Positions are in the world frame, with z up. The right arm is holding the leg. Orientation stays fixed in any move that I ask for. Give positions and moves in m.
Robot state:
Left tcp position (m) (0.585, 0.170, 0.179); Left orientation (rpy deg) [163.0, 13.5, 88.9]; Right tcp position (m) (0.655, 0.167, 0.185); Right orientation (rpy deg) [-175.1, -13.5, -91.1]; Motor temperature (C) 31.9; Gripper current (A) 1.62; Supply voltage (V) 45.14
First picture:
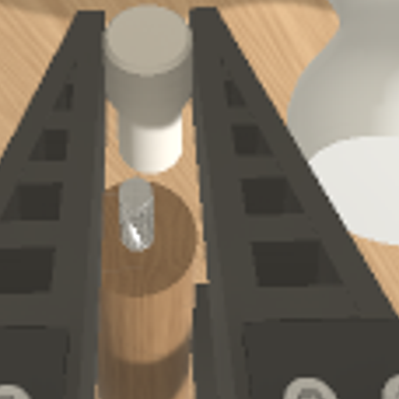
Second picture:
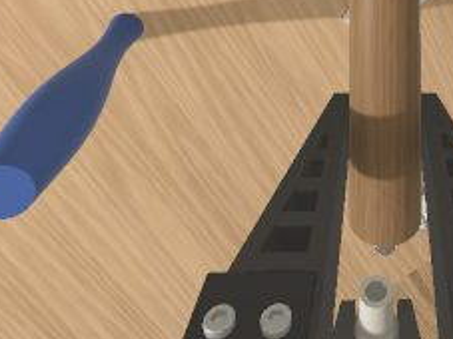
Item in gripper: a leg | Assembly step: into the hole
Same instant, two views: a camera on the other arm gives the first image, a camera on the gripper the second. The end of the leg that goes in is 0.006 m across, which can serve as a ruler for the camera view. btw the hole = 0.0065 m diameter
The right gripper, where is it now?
(0.655, 0.167, 0.185)
